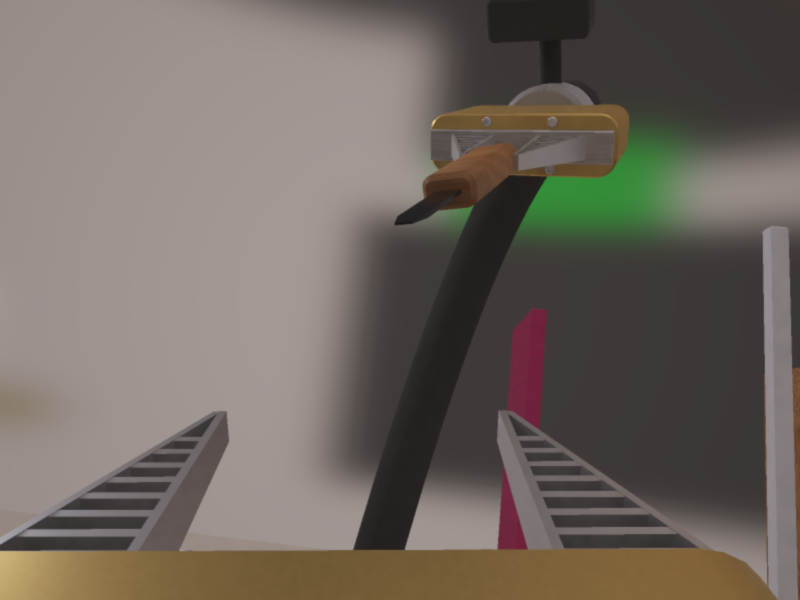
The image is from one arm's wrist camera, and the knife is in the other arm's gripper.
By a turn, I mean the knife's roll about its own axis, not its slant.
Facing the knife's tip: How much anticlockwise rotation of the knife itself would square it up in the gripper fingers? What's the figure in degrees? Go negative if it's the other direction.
-9

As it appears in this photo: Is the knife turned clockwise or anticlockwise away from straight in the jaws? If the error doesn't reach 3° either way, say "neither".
anticlockwise

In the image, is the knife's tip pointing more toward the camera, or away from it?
toward

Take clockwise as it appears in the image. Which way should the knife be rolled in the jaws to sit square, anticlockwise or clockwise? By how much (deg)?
clockwise, 9°
